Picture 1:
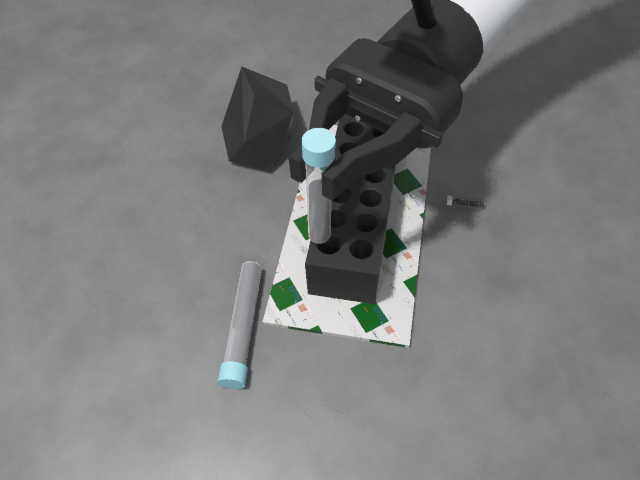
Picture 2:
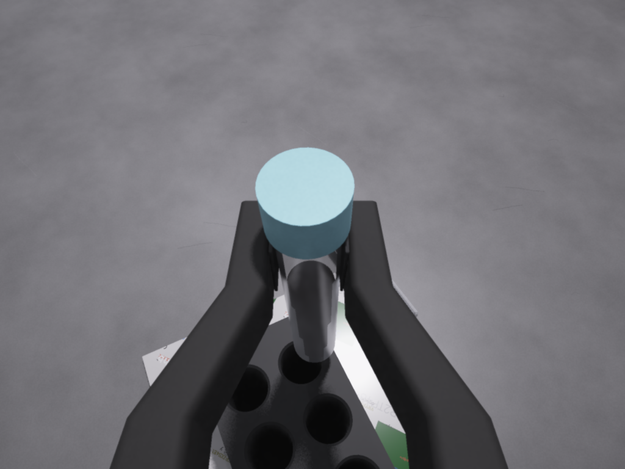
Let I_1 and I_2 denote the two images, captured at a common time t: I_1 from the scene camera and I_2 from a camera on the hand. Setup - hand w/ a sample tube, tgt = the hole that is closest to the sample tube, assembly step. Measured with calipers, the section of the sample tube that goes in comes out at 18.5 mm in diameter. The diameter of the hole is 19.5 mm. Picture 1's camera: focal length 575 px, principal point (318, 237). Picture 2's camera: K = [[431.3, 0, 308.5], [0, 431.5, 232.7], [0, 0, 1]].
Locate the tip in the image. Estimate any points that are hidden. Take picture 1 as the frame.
(319, 234)
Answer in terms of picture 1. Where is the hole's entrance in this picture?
(329, 243)
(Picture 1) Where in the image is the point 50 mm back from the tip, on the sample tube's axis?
(319, 197)
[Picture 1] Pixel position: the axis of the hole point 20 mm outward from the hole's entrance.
(328, 230)
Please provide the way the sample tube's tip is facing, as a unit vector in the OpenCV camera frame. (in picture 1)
[0.01, 0.55, 0.83]
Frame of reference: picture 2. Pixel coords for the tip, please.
(314, 342)
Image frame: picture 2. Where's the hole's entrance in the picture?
(301, 362)
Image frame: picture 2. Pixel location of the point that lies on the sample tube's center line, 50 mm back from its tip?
(311, 297)
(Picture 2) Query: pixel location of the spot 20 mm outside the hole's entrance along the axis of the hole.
(300, 349)
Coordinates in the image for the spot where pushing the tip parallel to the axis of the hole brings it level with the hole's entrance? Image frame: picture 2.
(314, 351)
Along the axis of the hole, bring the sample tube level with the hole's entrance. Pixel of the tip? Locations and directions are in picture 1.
(320, 244)
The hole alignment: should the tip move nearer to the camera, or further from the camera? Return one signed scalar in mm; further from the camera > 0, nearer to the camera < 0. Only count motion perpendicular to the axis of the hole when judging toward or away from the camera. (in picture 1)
0.1
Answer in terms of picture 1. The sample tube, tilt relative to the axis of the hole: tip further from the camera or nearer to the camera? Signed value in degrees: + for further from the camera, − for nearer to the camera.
1.0
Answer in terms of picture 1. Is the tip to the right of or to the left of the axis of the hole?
Left
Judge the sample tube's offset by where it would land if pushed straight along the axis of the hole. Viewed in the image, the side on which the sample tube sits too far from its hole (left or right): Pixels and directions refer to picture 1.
Left
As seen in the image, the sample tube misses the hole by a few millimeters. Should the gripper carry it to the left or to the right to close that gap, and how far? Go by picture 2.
To the left, 6.2 mm
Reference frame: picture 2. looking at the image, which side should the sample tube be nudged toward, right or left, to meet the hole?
left
